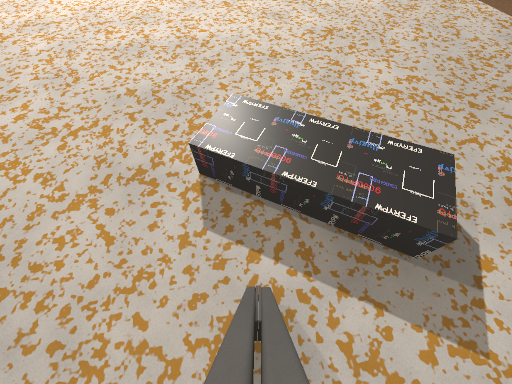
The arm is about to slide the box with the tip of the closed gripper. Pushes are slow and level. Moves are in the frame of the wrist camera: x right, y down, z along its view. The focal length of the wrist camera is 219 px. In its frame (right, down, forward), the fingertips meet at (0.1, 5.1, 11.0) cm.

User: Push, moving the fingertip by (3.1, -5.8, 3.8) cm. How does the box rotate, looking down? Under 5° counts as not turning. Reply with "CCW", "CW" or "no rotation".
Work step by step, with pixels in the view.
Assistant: The push goes from (258, 293) to (304, 180).
In the view, it goes mostly up.
The center of mass is at (312, 165). Projected to the push's height, it's at (310, 171).
The push's line passes through the center of mass.
Pushing up, through the center of mass, slides it with almost no turn.
Answer: no rotation
